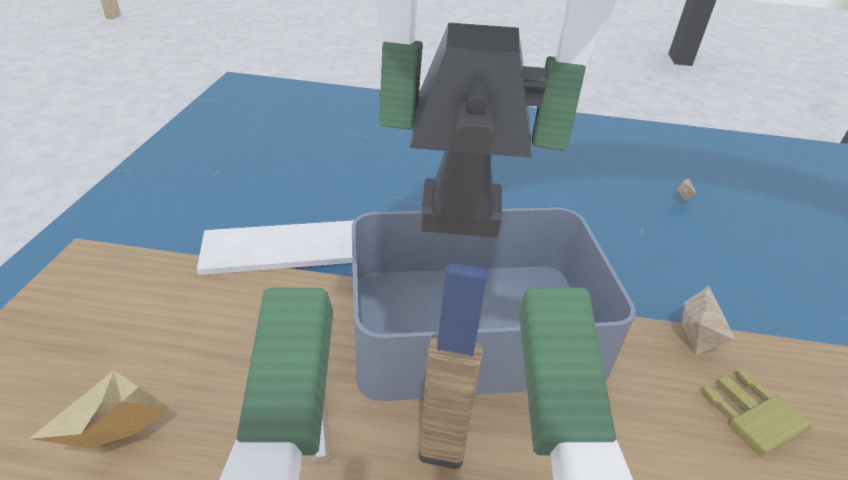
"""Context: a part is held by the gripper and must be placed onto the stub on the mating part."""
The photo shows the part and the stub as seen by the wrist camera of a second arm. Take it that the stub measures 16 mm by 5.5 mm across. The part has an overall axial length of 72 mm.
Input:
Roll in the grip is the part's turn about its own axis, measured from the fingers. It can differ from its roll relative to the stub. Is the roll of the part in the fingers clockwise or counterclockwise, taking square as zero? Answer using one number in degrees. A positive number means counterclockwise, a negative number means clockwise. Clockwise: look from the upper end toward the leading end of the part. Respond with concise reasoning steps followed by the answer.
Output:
Across its leading end, its midline runs from [422, 213] to [498, 219]
Square in the fingers, that would run from [422, 210] to [498, 222]
So it's rolled about 6° counterclockwise
So: 6

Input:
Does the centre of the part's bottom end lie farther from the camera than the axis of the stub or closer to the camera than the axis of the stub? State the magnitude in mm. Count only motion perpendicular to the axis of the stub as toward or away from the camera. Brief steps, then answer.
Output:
Leading end at [460, 216], stub at [467, 268]
Gap along the axis ≈ 21.6 mm
Pushed straight on, it lands at [454, 261]
Its miss has a component of 4.7 px farther from the camera
Scale that way ≈ 1.69 px/mm
Offset = 4.7 / 1.69 = 2.8 mm
So: Farther, 2.8 mm

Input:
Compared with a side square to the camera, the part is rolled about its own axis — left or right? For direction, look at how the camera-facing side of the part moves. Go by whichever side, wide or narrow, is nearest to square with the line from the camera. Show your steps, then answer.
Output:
Across its leading end, its midline runs from [422, 213] to [498, 219]
Square to the camera, that would run from [422, 212] to [498, 221]
So it's rolled about 3° right
So: Right

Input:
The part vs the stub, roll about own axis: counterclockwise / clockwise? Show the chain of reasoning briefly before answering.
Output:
Across its leading end, its midline runs from [422, 213] to [498, 219]
Matched to the stub, that would run from [422, 210] to [498, 222]
So it's rolled about 6° counterclockwise
So: Counterclockwise

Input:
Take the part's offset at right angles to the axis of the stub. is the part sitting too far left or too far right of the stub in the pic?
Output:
too far left

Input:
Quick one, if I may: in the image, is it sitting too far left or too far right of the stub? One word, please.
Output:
left

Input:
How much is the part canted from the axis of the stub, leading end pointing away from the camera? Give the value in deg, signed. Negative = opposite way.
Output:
14

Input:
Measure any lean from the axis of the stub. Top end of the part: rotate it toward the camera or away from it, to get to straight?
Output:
Away
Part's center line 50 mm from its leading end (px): [474, 105]
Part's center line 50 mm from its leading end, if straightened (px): [475, 85]
